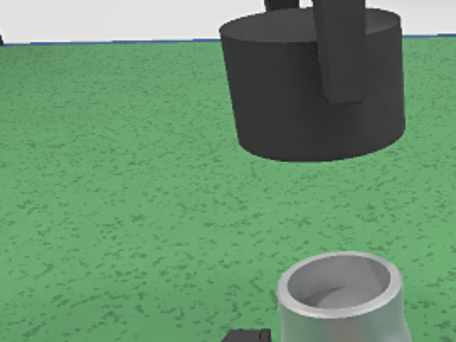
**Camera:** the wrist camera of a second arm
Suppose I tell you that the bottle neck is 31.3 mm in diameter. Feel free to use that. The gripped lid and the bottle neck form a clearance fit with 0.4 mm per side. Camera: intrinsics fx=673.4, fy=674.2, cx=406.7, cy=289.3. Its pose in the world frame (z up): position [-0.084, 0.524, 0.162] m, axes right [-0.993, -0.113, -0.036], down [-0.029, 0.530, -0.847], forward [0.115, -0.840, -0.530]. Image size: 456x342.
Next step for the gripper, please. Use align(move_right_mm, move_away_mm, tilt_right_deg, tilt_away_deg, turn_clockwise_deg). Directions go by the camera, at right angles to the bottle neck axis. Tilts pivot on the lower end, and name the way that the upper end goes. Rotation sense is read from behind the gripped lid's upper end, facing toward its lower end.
align(0.2, 0.0, 0, 0, 0)
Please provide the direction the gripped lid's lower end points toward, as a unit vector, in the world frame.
[0.00, 0.00, -1.00]
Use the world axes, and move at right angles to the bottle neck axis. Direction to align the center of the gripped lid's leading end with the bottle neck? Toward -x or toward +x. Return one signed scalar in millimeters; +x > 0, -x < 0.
-0.2
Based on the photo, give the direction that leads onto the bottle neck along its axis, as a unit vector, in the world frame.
[0.00, 0.00, -1.00]
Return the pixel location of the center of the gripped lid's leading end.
[322, 132]
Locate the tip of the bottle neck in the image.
[339, 280]
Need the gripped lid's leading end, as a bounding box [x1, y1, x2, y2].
[238, 107, 404, 163]
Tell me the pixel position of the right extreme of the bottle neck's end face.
[399, 274]
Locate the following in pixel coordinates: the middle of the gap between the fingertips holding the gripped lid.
[313, 74]
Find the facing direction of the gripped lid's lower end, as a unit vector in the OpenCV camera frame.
[0.04, 0.85, 0.53]
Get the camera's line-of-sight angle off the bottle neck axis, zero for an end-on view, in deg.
59
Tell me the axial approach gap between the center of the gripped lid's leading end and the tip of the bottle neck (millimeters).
37.7
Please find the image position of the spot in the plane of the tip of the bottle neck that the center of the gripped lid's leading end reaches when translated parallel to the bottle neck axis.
[338, 280]
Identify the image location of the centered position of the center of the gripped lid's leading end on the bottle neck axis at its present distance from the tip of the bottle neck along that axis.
[323, 132]
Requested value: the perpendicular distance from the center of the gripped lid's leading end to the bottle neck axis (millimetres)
0.2
